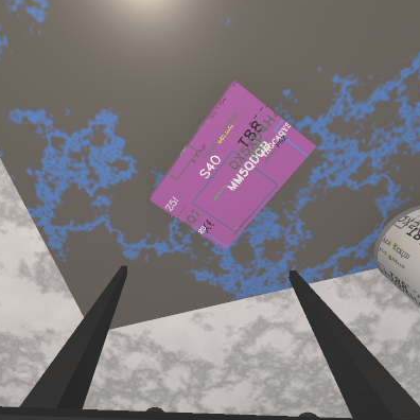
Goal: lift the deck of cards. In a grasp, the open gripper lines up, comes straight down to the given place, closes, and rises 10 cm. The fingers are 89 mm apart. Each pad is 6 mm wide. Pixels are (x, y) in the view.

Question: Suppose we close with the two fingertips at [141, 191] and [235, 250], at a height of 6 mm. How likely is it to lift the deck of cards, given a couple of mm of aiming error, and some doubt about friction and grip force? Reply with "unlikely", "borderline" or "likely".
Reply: borderline
